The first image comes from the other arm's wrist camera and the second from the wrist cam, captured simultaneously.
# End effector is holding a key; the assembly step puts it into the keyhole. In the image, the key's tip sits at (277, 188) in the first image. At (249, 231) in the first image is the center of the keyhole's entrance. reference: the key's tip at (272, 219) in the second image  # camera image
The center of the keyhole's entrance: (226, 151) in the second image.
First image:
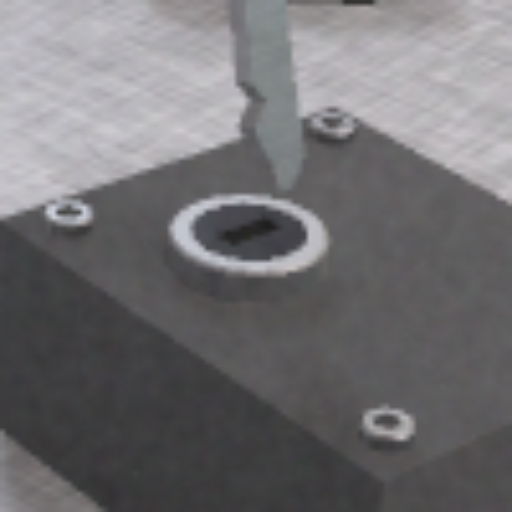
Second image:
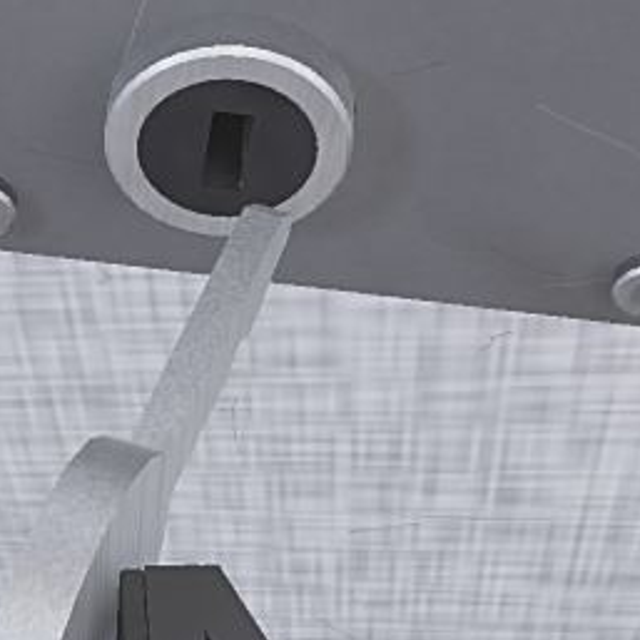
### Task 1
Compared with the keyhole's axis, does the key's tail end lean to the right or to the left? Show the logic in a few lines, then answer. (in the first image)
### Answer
Leading end at (277, 188)
10 mm back along its center line: (265, 97)
If it were straight, that would be at (282, 104)
The difference has a component of 17.5 px to the left
At about 9.49 px/mm, that's 17.5 / 9.49 = 1.8 mm
Its tail end leans asin(1.8 / 10) = 10° that way, so its leading end points to the right
So: Left

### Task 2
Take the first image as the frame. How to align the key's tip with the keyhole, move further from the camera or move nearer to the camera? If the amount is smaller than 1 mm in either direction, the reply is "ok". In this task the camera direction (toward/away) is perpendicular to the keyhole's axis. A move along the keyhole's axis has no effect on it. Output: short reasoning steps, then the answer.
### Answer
The first image: leading end at (277, 188), keyhole at (249, 231)
The second image: leading end at (272, 219), keyhole at (226, 151)
Let g be the gap along the axis, d the offset away from the first image's camera, and s the offset to the right in the first image
s ≈ 2.7 mm
In the first image it looks 4.7 mm out along the axis: 0.88 g + 0.48 d = 4.7
In the second image it looks 4.3 mm out along the axis: 0.68 g - 0.53 d - 0.5 s = 4.3
Solving: g = 6.6 mm, d = -2.2 mm
So: Further

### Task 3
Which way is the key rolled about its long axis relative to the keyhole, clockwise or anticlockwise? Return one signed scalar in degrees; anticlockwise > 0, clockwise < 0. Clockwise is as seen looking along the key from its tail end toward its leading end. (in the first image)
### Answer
4

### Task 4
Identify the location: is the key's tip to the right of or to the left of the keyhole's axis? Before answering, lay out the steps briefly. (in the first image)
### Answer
Leading end at (277, 188), keyhole at (249, 231)
Gap along the axis ≈ 6.6 mm
Pushed straight in, it lands at (274, 243)
Its miss has a component of 25.5 px to the right
Scale that way ≈ 9.29 px/mm
Offset = 25.5 / 9.29 = 2.7 mm
So: Right

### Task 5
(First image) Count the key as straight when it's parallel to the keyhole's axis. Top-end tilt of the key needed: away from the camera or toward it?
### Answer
The top end needs tilting 12° toward the camera.

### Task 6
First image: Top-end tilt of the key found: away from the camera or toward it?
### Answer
The top end is tilted 12° away from the camera.
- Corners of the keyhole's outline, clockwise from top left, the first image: (216, 235), (265, 217), (282, 228), (233, 246)
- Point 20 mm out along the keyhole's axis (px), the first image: (259, 64)
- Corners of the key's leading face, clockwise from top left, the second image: (255, 203), (292, 213), (289, 235), (252, 225)
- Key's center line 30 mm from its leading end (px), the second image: (109, 555)
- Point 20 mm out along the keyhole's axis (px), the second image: (207, 371)
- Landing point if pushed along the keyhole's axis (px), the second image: (277, 150)
